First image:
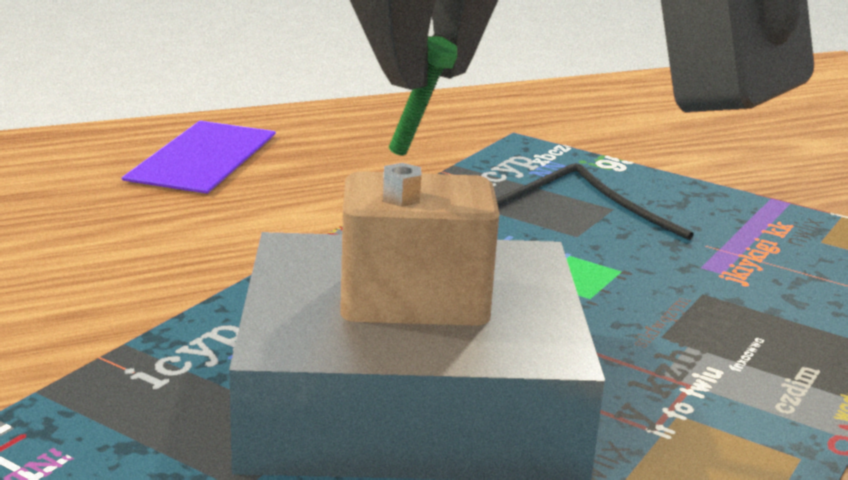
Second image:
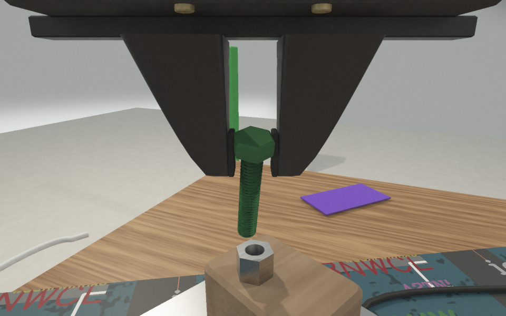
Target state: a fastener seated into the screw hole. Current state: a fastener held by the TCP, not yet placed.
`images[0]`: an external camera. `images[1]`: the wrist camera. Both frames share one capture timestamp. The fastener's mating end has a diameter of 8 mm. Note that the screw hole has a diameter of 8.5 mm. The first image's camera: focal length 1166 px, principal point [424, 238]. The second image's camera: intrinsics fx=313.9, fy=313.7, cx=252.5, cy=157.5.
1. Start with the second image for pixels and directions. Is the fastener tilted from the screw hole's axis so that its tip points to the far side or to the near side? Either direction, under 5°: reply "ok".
far side
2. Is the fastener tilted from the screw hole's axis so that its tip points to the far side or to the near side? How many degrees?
far side, 20°
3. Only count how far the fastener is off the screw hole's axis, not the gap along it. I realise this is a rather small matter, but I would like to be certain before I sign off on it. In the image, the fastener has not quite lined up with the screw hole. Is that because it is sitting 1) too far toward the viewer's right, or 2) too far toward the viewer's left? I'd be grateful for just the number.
2
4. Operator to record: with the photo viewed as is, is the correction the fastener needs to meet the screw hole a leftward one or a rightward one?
Rightward
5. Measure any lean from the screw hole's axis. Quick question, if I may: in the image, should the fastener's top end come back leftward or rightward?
It should come back 3° leftward.
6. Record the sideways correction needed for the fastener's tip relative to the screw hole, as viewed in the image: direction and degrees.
Right, 3°
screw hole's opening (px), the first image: [402, 170]
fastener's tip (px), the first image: [397, 150]
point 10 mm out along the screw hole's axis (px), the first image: [403, 146]
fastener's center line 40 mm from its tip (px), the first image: [434, 62]
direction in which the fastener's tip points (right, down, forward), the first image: [-0.35, 0.76, 0.55]
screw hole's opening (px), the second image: [254, 249]
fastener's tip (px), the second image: [246, 230]
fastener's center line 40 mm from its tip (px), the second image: [252, 154]
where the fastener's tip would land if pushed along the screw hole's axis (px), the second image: [246, 249]
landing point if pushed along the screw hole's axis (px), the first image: [396, 172]
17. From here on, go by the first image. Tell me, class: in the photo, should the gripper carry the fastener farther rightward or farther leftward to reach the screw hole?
It should carry it farther rightward.
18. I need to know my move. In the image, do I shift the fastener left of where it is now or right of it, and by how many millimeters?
Right of it, 2.2 mm
